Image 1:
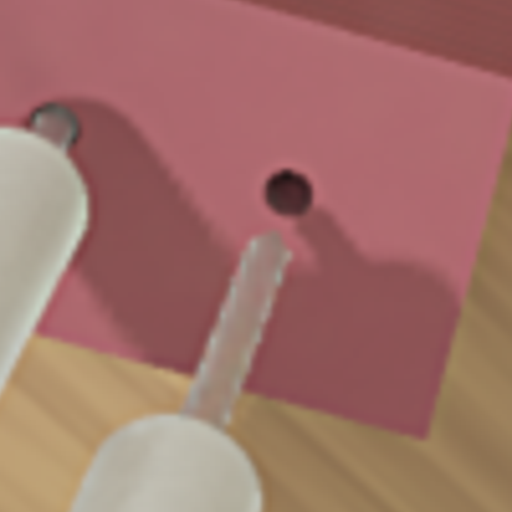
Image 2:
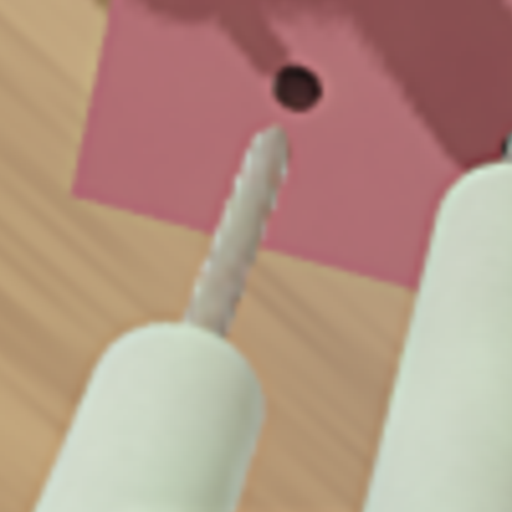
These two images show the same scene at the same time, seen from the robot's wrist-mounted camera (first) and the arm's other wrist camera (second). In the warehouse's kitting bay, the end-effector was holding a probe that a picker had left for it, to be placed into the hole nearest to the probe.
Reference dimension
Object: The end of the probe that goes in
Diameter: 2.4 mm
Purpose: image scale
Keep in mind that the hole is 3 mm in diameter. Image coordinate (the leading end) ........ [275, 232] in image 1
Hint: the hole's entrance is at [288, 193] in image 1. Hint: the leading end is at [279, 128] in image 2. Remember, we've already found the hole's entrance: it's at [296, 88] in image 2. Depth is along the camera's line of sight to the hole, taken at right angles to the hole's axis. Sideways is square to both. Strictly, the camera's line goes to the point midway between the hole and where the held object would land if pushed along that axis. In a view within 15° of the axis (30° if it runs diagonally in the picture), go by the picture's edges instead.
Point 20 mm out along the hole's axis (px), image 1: [240, 318]
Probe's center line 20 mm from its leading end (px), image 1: [225, 363]
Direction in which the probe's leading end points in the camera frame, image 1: [0.00, -0.48, 0.88]
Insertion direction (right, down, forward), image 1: [0.00, -0.48, 0.88]
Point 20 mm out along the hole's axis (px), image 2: [249, 216]
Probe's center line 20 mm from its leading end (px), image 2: [228, 265]
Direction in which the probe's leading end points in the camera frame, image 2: [0.00, -0.49, 0.87]
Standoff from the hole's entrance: 6.6 mm
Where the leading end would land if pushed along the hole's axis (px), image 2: [294, 88]
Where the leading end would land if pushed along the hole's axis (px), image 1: [290, 193]
